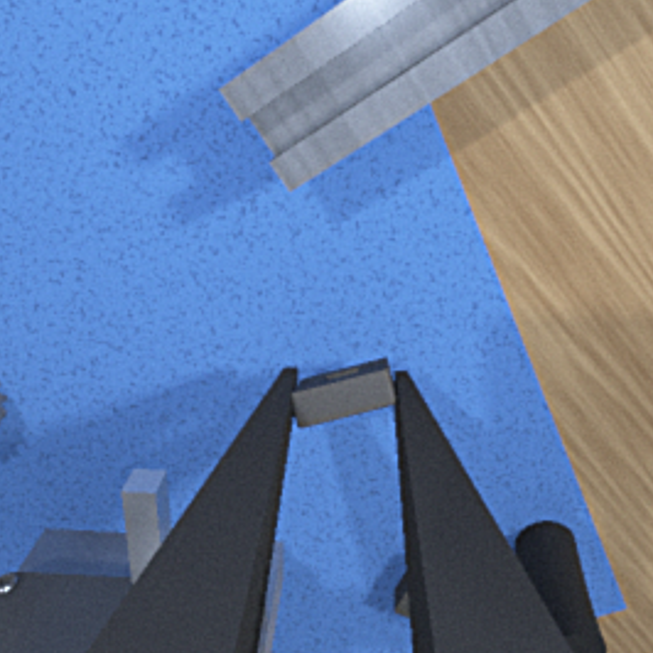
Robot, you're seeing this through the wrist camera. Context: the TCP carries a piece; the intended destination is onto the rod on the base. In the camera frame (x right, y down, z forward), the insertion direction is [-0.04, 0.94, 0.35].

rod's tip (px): [144, 480]
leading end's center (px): [349, 407]
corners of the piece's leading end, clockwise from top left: [309, 408], [395, 387], [397, 404], [297, 430]
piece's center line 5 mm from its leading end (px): [344, 386]
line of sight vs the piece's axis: 80°
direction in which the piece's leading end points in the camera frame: [0.25, 0.97, -0.04]
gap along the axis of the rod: 8.2 mm
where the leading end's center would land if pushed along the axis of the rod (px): [348, 435]
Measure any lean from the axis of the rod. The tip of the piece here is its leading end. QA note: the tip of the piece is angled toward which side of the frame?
Right
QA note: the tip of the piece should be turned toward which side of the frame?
Left
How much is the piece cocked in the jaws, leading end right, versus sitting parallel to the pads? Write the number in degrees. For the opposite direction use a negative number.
+17
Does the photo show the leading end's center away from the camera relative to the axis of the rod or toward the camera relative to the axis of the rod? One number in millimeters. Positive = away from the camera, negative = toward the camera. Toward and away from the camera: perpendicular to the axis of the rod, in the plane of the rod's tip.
+10.5
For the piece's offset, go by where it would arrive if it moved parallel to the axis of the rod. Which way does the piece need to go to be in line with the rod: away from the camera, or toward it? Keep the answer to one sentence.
It needs to go toward the camera.
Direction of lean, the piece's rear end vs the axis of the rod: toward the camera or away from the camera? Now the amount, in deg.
away, 25°
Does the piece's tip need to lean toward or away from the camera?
It needs to lean away from the camera.
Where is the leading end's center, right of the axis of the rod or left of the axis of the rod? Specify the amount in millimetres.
right, 46.2 mm
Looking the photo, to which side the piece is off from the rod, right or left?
Right
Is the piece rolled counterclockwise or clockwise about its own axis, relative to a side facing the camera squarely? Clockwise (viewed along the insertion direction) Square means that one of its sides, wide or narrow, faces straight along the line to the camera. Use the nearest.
clockwise
